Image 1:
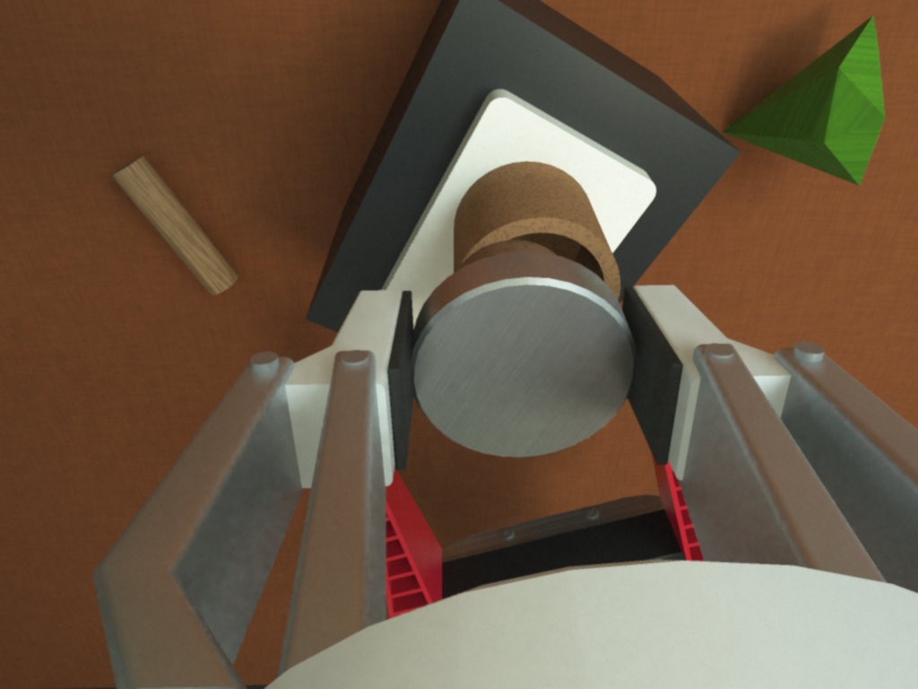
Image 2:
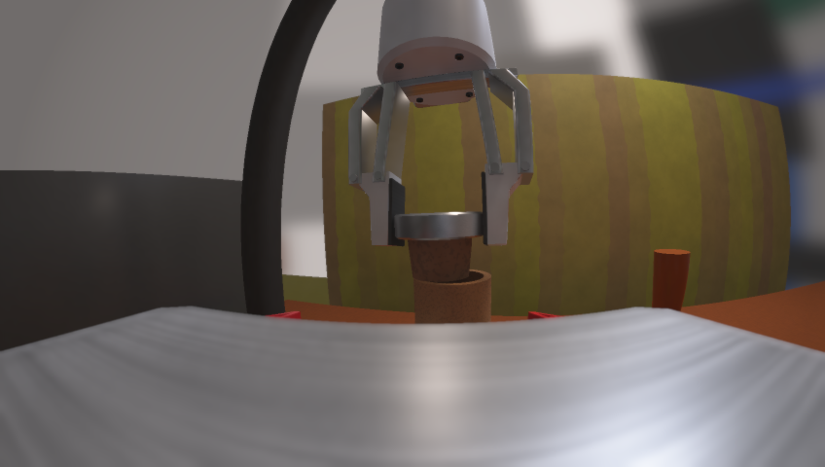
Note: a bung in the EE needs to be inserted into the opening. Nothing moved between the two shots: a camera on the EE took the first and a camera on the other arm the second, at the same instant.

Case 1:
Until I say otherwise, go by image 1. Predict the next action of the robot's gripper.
Shift the bung 6 mm right and 1 mm to the far side. Then guide it straight in.

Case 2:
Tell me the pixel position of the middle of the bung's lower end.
[511, 295]

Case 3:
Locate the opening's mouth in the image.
[536, 294]

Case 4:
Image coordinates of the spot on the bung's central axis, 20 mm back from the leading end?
[518, 341]

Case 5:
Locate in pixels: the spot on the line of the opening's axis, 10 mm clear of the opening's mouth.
[541, 316]

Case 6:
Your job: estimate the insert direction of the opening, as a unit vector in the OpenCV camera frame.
[-0.01, -0.58, 0.82]

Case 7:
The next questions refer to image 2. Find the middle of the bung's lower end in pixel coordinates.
[440, 275]

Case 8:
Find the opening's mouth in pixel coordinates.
[452, 276]

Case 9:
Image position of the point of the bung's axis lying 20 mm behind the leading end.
[439, 238]

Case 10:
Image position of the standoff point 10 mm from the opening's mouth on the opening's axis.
[452, 257]

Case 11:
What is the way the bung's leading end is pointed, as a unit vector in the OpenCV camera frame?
[0.04, 1.00, 0.06]

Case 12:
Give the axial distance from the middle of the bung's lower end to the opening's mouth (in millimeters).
0

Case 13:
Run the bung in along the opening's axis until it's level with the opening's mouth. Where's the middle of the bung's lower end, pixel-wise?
[440, 275]

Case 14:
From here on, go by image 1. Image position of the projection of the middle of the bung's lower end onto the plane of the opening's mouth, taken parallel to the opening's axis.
[511, 294]

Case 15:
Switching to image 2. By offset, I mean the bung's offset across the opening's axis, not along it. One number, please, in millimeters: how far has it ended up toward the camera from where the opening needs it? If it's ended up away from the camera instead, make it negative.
-1 mm

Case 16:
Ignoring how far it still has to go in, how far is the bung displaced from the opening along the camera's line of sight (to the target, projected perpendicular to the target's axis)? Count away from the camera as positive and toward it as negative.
+1 mm
